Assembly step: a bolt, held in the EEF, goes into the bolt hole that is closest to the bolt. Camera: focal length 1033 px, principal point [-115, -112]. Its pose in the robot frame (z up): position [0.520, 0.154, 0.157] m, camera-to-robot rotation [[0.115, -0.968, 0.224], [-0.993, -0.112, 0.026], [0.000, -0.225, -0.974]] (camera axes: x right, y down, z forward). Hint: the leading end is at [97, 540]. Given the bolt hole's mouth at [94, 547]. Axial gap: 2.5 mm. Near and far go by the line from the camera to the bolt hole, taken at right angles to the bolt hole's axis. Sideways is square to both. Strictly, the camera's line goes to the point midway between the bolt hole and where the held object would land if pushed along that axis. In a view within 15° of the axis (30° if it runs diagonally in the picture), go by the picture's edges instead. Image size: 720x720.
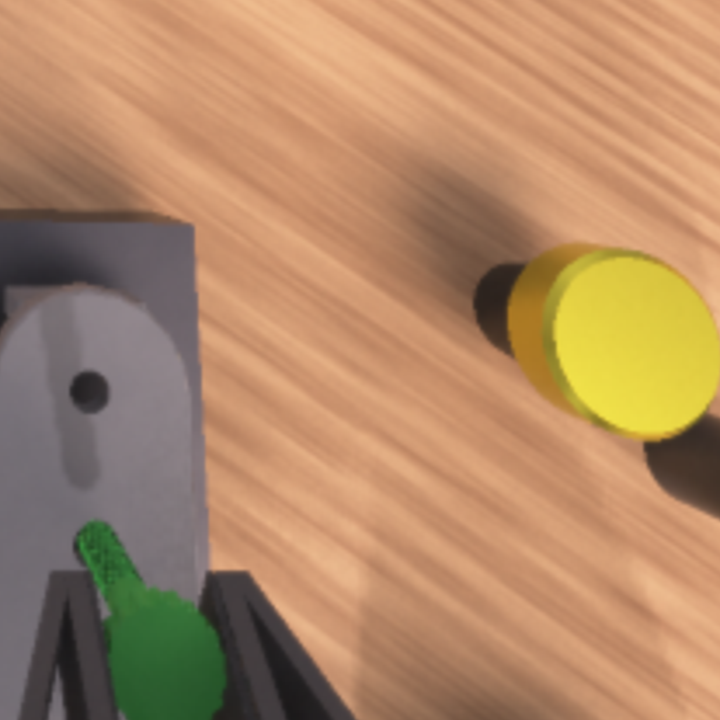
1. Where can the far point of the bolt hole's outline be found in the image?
[104, 568]
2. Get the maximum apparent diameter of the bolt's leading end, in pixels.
44
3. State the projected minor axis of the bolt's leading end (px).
39
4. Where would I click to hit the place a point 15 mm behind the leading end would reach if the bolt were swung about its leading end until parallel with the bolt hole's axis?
[131, 606]
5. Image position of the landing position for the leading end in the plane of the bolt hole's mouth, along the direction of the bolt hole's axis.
[92, 530]
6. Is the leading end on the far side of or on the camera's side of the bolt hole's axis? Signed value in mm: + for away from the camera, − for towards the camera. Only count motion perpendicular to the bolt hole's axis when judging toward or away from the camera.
-1.4
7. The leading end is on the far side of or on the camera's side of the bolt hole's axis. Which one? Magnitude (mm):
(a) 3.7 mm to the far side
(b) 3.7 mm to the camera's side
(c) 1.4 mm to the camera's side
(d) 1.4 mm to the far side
c
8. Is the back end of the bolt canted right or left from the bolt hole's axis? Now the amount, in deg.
0 deg
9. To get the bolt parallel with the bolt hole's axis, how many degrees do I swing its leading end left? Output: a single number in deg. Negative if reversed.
0
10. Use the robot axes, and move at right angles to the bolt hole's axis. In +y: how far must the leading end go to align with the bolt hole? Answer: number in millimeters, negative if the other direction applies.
-0.3
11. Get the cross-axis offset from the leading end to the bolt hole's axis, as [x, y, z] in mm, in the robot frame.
[-1.5, -0.3, 0.0]
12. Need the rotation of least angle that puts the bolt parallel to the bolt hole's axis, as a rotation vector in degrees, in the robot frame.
[-1, 0, 0]
